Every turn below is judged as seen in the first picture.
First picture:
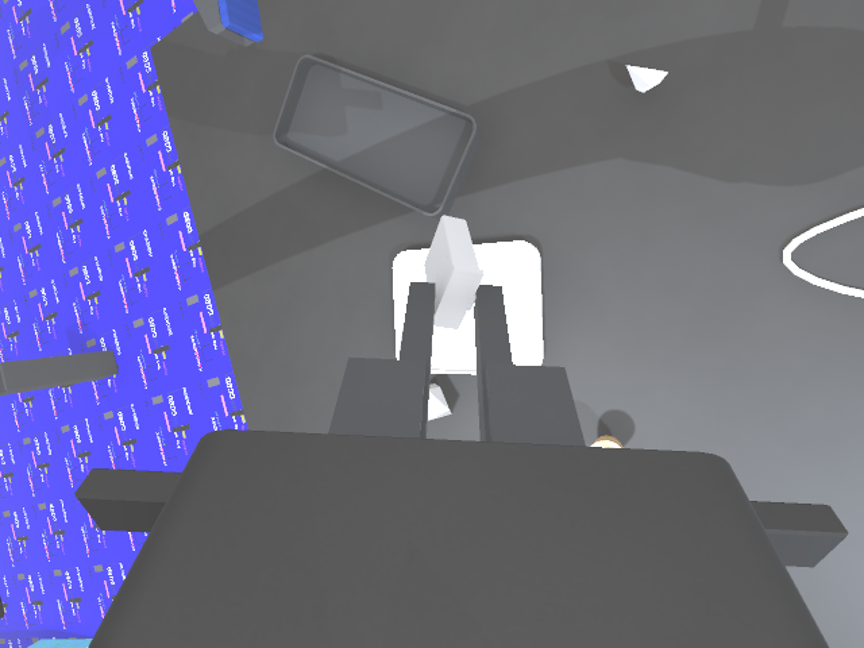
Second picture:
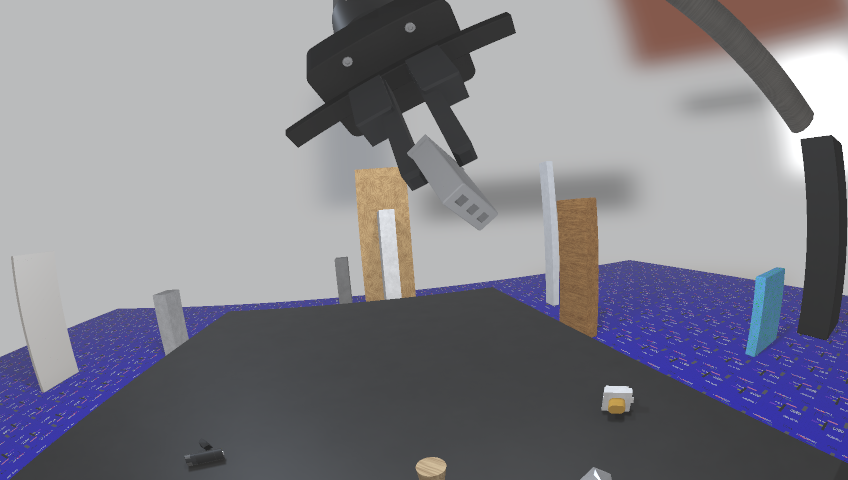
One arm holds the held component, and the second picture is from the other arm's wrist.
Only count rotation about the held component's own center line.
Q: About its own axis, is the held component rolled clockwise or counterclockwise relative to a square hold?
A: clockwise
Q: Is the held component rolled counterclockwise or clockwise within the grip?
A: clockwise
